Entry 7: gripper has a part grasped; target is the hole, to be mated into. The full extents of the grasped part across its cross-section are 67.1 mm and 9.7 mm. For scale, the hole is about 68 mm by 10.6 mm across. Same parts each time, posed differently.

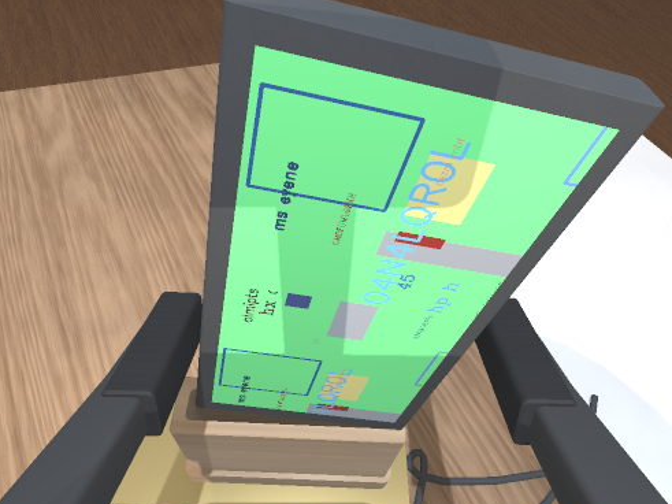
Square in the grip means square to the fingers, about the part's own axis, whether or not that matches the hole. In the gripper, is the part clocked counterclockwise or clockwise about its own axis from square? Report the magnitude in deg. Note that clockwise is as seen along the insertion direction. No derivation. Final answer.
1 degree counterclockwise
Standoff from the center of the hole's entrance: 5.9 mm

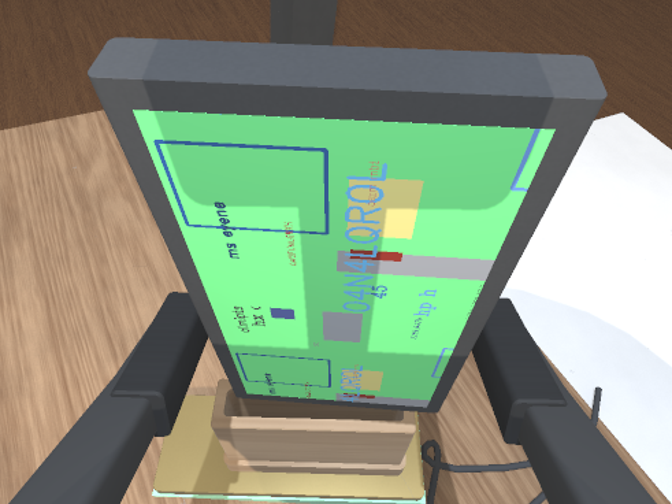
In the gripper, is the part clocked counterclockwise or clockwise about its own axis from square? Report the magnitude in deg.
3 degrees clockwise
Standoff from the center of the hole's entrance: 26.1 mm

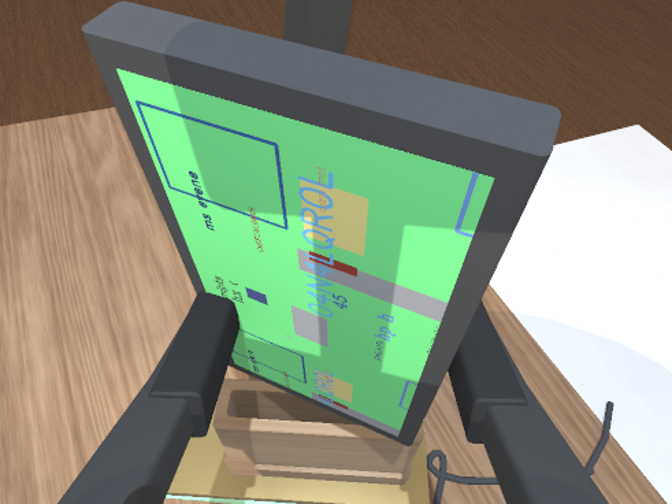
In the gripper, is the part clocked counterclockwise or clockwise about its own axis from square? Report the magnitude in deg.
23 degrees clockwise
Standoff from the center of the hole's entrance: 22.2 mm

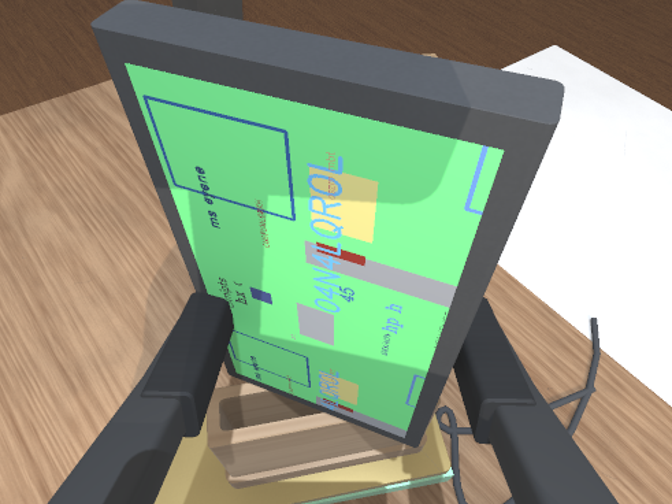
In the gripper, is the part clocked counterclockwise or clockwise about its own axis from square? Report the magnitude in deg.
20 degrees clockwise
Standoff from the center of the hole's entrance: 0.9 mm

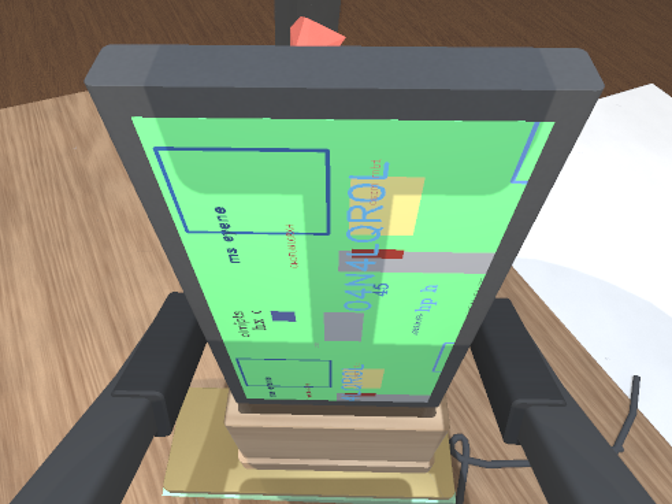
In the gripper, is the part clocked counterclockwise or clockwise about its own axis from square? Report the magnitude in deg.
0 degrees
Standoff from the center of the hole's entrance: 8.7 mm

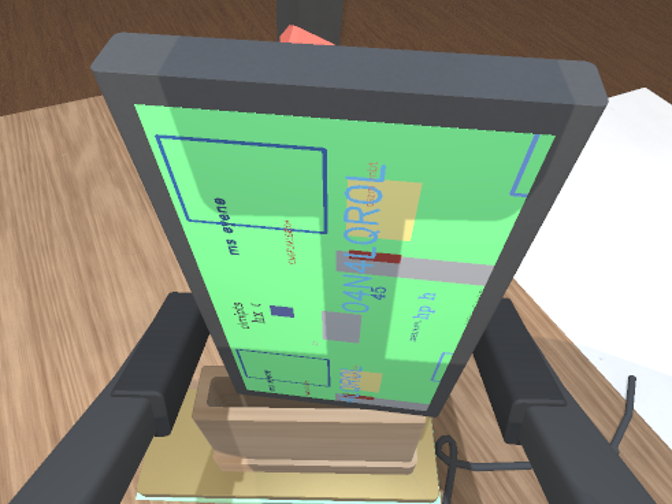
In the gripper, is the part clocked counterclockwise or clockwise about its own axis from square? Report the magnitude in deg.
6 degrees clockwise
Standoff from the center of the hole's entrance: 1.1 mm

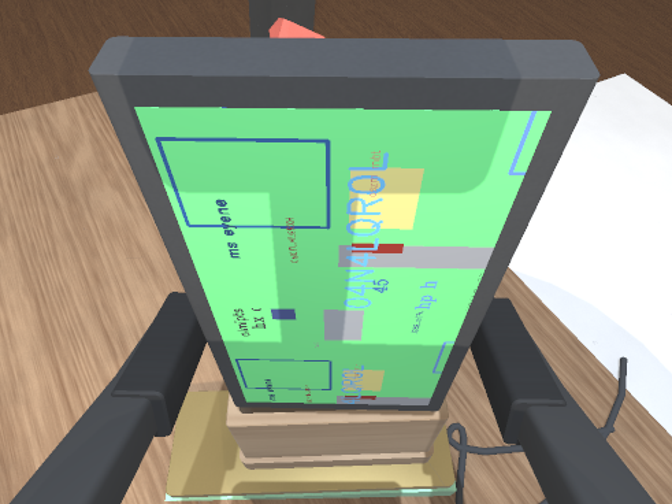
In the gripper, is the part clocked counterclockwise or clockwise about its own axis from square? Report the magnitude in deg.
0 degrees
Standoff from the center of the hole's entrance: 10.0 mm
